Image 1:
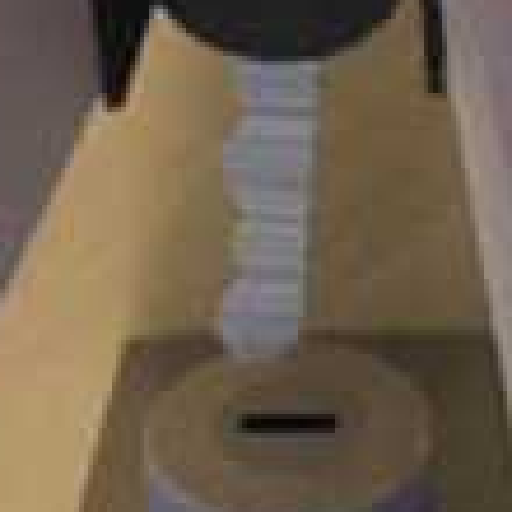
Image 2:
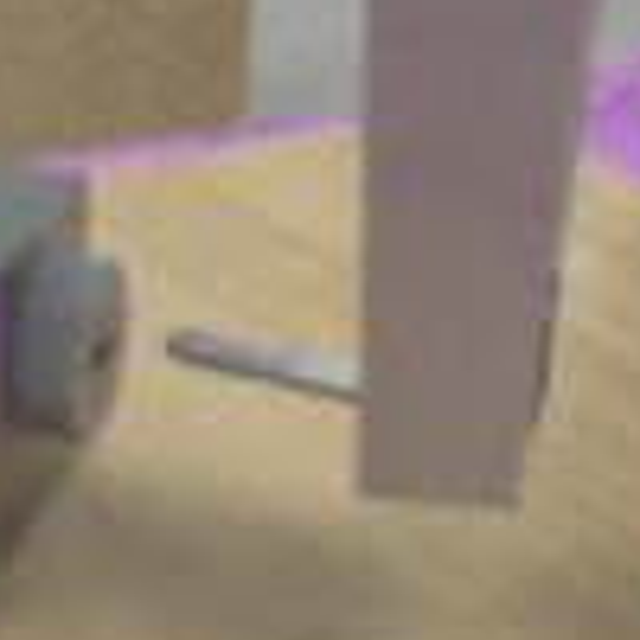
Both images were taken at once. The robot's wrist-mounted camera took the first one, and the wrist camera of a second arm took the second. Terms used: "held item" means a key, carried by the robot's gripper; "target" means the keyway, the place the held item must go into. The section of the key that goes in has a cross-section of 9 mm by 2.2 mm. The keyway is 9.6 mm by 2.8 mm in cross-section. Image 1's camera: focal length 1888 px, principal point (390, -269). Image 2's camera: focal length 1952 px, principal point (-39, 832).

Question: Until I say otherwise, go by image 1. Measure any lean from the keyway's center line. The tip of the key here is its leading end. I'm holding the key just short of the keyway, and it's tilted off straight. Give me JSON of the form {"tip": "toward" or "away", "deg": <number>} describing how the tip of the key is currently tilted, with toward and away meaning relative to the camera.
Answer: {"tip": "toward", "deg": 3.2}
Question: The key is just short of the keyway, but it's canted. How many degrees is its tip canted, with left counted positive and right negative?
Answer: +5.5°
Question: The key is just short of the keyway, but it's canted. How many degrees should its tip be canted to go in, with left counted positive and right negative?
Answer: -5.5°
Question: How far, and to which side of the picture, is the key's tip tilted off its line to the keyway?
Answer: 5.5° to the left
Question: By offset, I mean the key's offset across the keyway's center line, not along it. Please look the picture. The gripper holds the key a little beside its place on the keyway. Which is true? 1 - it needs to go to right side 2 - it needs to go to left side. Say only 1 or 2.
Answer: 1
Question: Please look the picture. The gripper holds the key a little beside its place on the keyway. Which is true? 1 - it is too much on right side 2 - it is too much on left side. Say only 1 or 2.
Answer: 2
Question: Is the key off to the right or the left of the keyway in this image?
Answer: The left
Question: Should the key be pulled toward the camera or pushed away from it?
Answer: pushed
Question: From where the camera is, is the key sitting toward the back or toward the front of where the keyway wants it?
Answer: front
